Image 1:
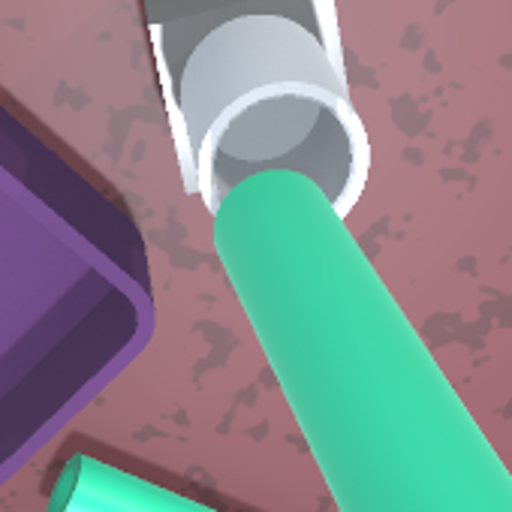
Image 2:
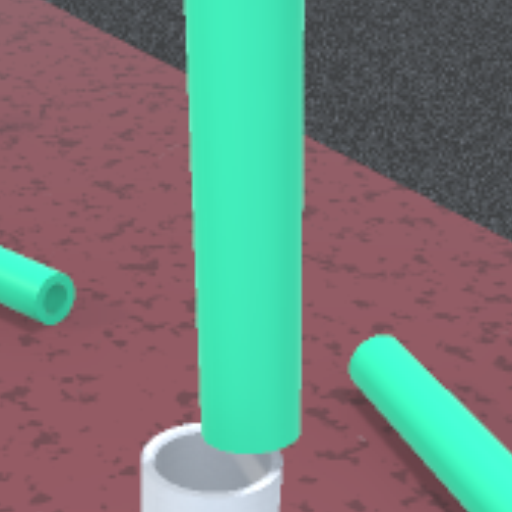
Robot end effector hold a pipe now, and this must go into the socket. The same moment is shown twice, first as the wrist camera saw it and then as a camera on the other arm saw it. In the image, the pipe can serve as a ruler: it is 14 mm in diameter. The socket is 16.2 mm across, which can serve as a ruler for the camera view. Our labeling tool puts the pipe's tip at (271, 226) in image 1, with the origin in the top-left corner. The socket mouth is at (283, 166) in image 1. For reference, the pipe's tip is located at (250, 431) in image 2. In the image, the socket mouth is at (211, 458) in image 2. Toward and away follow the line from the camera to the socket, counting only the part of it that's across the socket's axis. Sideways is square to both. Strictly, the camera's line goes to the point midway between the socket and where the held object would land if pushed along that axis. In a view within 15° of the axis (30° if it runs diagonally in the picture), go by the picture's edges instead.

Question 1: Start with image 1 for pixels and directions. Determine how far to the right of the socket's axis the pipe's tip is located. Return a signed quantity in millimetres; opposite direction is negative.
-3.5

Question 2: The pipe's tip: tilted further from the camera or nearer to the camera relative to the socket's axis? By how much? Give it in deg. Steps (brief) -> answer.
Tip at (271, 226)
50 mm back along its center line: (391, 439)
If it were straight, that would be at (339, 437)
The difference has a component of 19.3 px further from the camera
At about 9.25 px/mm, that's 19.3 / 9.25 = 2.1 mm
Its tail end leans asin(2.1 / 50) = 2° that way, so its tip points nearer to the camera
=> Nearer, 2°

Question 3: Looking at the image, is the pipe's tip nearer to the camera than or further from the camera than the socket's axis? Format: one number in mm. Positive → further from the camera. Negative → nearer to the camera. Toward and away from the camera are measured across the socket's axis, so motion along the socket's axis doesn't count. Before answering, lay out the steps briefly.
Image 1: tip at (271, 226), socket at (283, 166)
Image 2: tip at (250, 431), socket at (211, 458)
Let g be the gap along the axis, d the offset away from image 1's camera, and s the offset to the right in image 1
s ≈ -3.5 mm
In image 1 it looks 6.0 mm out along the axis: 0.37 g + 0.93 d + 0.02 s = 6.0
In image 2 it looks 4.0 mm out along the axis: 0.85 g + 0.49 d + 0.2 s = 4.0
Solving: g = 2.3 mm, d = 5.6 mm
=> 5.6
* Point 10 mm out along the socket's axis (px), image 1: (295, 197)
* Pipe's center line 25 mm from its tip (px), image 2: (248, 259)
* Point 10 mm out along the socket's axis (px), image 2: (214, 395)
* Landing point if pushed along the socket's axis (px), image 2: (249, 445)
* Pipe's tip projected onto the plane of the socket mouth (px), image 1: (269, 218)
